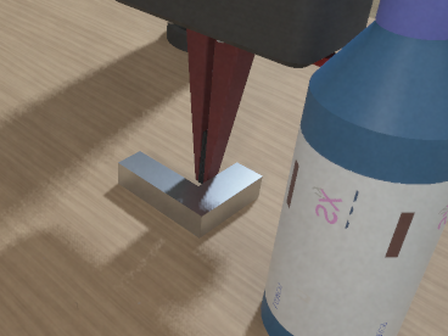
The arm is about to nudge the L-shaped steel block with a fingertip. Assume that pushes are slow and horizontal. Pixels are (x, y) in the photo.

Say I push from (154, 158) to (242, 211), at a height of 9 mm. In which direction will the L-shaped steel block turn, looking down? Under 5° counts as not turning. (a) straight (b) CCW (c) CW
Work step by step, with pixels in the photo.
In the photo, it goes mostly right.
The center of mass is at (189, 191).
The push's line passes above the center of mass.
Pushing right, above the center of mass, turns it clockwise.
Answer: c
